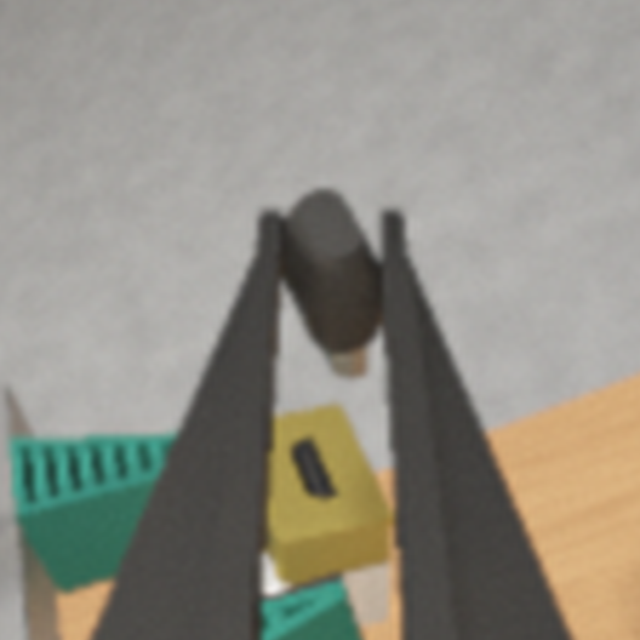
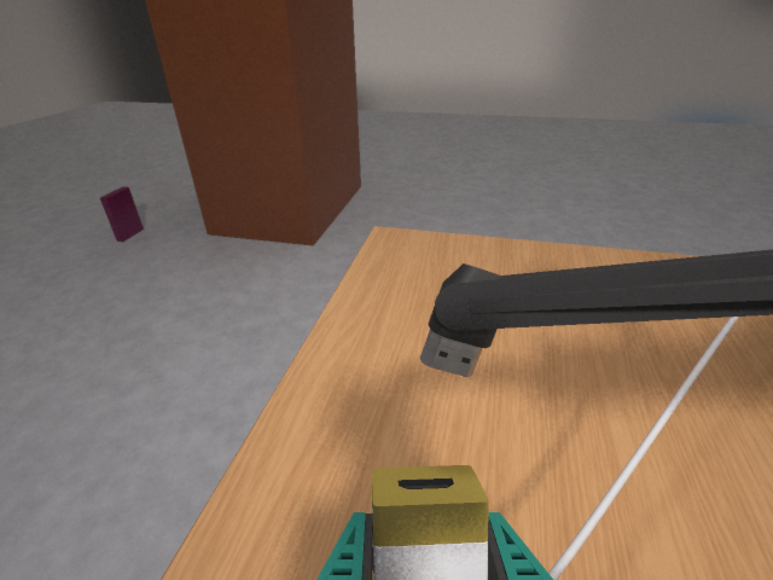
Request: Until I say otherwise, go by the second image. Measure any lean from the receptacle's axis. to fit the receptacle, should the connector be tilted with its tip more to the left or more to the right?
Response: right
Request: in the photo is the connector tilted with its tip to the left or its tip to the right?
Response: left
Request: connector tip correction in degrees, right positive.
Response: 19
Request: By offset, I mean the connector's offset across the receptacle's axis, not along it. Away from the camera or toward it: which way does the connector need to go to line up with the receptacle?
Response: toward
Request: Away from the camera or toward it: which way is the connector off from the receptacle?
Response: away
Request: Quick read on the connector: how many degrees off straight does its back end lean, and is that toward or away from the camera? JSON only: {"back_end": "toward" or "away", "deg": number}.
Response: {"back_end": "toward", "deg": 4}
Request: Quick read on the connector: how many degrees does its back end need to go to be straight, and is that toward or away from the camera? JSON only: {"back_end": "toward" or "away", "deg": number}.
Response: {"back_end": "away", "deg": 4}
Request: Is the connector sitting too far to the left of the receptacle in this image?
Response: No
